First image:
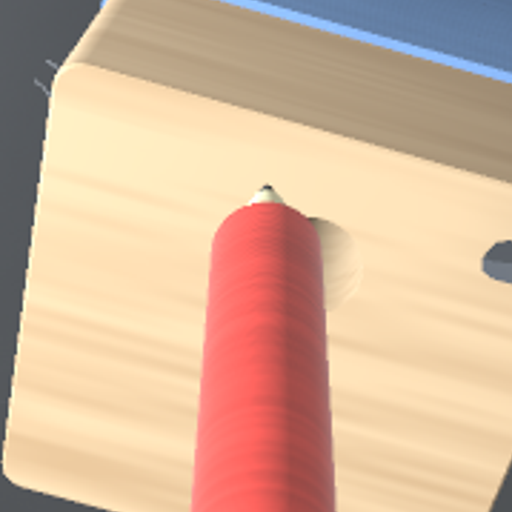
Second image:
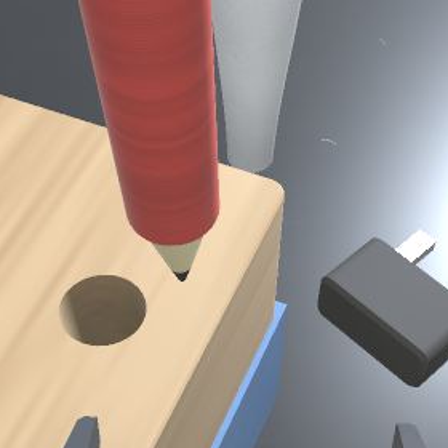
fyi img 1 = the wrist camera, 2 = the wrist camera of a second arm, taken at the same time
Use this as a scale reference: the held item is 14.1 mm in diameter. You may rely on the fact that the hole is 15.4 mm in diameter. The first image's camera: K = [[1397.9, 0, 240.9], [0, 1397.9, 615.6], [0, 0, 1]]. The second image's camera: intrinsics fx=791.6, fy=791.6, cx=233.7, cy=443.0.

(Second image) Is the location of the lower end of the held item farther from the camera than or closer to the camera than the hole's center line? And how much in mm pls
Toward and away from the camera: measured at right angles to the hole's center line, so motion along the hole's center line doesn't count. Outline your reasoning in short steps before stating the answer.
The second image: leading end at (182, 277), hole at (102, 309)
The first image: leading end at (267, 189), hole at (309, 266)
Let g be the gap along the axis, d the offset away from the second image's camera, and s the offset to the right in the second image
s ≈ 14.5 mm
In the second image it looks 2.5 mm out along the axis: 0.61 g + 0.79 d - 0.07 s = 2.5
In the first image it looks -8.2 mm across the axis (right is positive): -0.86 d - 0.5 s = -8.2
Solving: g = 4.3 mm, d = 1.1 mm
Answer: 1.1 mm farther
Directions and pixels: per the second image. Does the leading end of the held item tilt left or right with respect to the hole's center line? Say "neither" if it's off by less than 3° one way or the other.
neither
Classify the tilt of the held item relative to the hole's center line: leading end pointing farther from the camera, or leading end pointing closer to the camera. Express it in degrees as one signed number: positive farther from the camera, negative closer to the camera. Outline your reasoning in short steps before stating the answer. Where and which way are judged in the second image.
If it were straight, the held item would be seen about 39° from end-on
It's seen about 32° from end-on
Its back end leans 39 - 32 = 7° closer to the camera, so its leading end points farther from the camera
Answer: 7
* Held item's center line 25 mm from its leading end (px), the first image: (266, 272)
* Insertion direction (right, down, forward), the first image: [0.14, -0.64, 0.75]
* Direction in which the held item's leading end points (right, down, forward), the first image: [0.02, -0.64, 0.76]
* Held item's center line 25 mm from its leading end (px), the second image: (169, 183)
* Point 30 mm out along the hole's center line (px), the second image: (72, 181)
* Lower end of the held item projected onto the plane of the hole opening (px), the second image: (183, 293)
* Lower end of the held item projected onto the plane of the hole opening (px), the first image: (271, 176)
